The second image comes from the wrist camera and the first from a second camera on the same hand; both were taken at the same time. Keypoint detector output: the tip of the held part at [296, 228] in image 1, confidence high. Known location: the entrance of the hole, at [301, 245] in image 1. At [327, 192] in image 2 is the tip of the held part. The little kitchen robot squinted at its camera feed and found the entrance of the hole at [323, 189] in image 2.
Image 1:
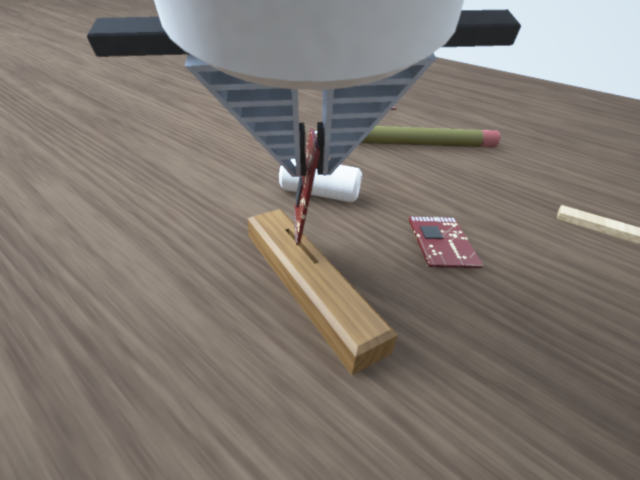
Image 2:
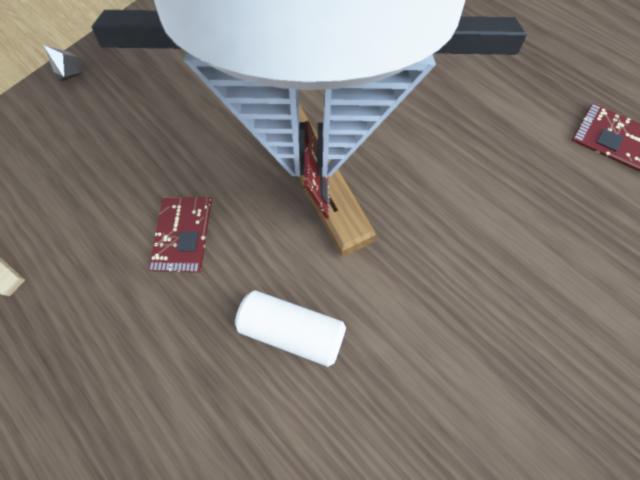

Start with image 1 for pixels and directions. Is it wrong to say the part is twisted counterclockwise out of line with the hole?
Yes
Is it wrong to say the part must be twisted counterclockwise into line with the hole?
No
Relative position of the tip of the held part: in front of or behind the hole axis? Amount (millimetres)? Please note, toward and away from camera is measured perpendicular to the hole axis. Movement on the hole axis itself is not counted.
4.2 mm behind
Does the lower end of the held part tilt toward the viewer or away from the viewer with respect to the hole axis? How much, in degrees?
5° toward
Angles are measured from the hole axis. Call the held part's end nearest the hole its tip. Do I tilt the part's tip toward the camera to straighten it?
No.
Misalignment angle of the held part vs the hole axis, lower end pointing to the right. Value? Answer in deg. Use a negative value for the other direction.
-8
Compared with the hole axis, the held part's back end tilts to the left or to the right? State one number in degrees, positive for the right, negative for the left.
8
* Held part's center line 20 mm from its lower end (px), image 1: [305, 185]
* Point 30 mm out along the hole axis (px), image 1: [304, 181]
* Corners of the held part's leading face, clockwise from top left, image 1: [293, 214], [297, 214], [299, 246], [295, 245]
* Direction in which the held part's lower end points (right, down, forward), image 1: [-0.21, 0.83, 0.52]
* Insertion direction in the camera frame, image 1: [-0.07, 0.79, 0.60]
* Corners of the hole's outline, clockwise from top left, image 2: [310, 168], [313, 166], [338, 210], [334, 212]
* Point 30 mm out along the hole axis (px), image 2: [319, 154]
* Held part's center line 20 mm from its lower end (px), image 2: [318, 174]
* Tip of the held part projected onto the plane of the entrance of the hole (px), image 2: [328, 197]
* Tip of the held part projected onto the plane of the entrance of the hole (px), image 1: [296, 238]
